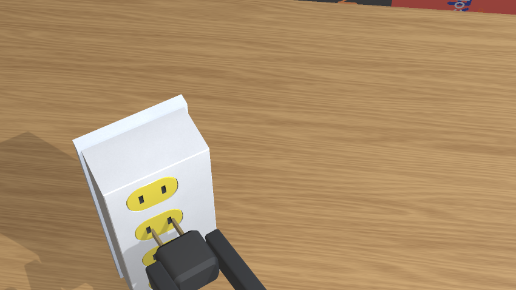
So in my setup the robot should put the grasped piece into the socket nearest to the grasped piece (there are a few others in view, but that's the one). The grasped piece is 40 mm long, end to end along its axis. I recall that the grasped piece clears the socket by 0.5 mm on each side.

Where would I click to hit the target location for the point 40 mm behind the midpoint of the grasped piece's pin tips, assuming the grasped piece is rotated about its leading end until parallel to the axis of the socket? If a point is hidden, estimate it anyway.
(194, 287)
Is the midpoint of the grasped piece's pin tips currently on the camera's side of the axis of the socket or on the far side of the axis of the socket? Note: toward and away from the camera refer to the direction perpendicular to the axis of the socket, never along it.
Camera's side
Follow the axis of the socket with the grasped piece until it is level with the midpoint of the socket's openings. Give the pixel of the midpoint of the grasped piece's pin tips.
(160, 221)
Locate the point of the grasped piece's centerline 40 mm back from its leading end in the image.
(198, 280)
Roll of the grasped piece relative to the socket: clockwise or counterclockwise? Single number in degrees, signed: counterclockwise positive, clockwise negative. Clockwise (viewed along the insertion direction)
-1
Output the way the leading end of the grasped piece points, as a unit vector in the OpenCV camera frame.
[-0.50, -0.61, 0.62]
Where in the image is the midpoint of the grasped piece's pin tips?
(162, 226)
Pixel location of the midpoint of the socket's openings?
(159, 225)
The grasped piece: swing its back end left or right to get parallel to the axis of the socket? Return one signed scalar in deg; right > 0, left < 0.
-5
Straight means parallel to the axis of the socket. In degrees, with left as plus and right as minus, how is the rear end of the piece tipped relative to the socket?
-5°
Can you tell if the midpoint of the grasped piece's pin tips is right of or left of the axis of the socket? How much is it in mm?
Right, 1 mm
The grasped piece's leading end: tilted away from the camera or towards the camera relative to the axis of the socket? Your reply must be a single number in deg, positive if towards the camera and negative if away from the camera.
-6
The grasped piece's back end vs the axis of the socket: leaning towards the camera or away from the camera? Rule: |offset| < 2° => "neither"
Towards
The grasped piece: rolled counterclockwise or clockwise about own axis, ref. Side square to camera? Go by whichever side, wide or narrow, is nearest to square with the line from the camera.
Clockwise
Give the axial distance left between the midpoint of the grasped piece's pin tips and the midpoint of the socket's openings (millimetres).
3 mm
